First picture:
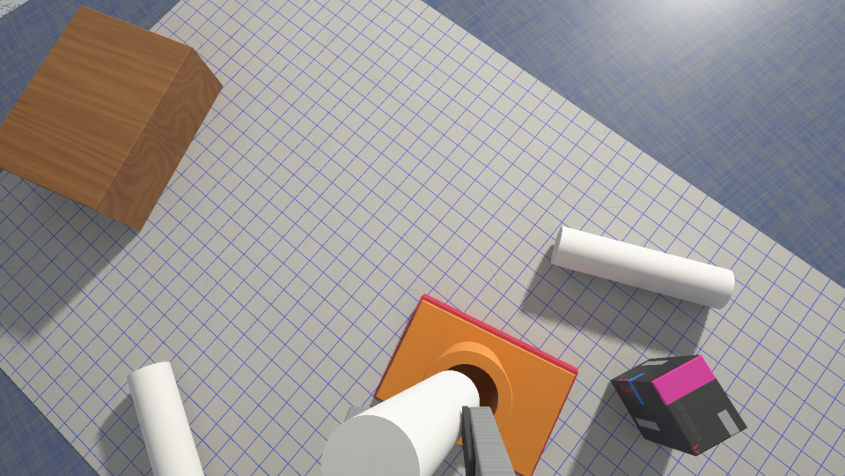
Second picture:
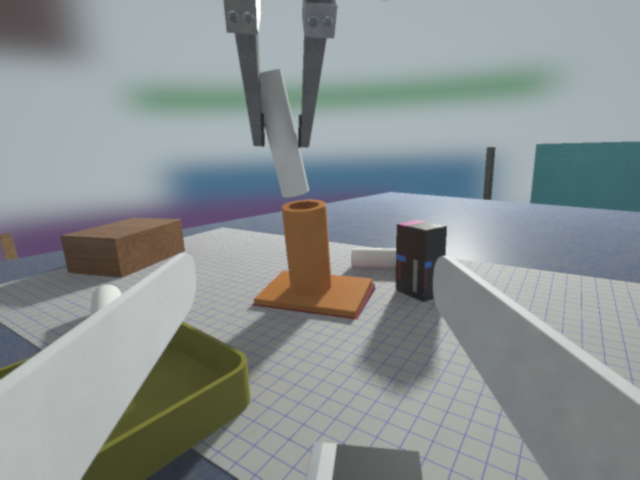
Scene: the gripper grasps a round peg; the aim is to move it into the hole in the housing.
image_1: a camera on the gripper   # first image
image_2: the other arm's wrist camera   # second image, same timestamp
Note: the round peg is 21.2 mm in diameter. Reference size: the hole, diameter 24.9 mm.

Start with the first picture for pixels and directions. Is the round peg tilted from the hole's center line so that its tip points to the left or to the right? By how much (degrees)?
Right, 8°

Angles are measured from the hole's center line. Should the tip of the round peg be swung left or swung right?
It should be swung left.

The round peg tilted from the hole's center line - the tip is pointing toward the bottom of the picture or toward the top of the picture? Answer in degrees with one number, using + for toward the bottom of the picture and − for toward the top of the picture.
-1

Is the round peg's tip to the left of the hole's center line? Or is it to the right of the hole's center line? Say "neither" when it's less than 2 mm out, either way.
Left

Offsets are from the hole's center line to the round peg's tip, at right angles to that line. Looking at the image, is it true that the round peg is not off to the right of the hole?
Yes
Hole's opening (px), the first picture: [465, 397]
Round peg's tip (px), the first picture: [450, 400]
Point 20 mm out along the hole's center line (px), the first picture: [464, 405]
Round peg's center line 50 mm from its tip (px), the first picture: [415, 429]
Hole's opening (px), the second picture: [303, 205]
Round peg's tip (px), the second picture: [295, 192]
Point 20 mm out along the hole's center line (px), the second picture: [301, 180]
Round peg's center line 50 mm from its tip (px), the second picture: [279, 127]
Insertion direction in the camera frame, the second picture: [0.07, 0.93, 0.35]
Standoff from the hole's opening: 10.5 mm
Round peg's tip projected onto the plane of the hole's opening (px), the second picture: [297, 205]
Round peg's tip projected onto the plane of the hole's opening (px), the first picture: [451, 396]
